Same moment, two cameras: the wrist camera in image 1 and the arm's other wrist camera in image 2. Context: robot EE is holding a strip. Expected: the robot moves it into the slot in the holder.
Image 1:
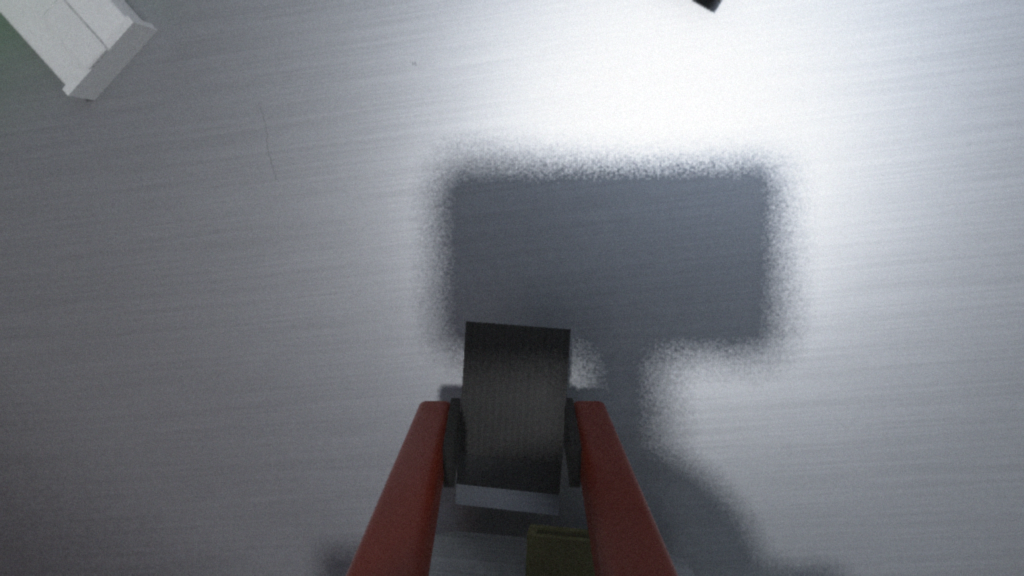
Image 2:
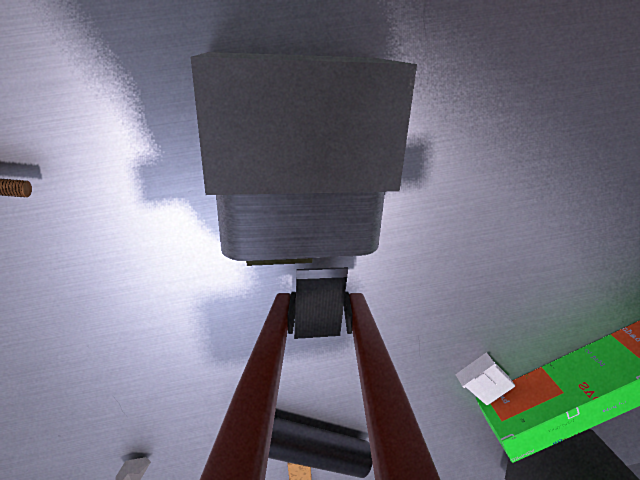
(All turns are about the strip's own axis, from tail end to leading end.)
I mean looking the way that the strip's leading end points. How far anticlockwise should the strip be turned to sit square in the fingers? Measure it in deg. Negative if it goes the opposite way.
9

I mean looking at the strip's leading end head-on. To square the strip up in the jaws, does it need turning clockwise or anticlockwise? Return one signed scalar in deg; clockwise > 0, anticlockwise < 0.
9

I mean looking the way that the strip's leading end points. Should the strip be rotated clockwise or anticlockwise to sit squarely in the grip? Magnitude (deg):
9° anticlockwise

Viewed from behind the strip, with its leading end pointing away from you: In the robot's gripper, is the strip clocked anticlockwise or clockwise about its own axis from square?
clockwise
